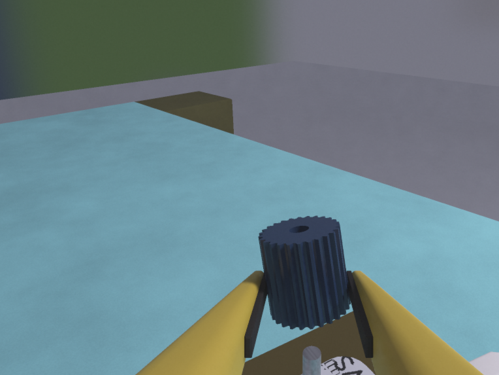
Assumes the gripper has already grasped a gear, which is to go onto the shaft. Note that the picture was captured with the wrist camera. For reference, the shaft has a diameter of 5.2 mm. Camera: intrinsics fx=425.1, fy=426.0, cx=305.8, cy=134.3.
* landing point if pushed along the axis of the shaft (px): (310, 352)
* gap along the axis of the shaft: 15.5 mm
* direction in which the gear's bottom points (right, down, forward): [0.14, 0.98, 0.11]
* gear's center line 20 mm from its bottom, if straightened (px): (310, 242)
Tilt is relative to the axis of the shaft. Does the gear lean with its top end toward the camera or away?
away
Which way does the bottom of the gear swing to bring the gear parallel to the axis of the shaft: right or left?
left
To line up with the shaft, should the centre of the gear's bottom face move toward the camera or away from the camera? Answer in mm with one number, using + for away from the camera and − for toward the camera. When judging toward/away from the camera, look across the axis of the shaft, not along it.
-0.4
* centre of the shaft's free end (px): (311, 353)
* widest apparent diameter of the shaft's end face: 18 px
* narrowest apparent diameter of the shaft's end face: 14 px
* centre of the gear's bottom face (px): (310, 306)
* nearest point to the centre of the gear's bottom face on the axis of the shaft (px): (312, 307)
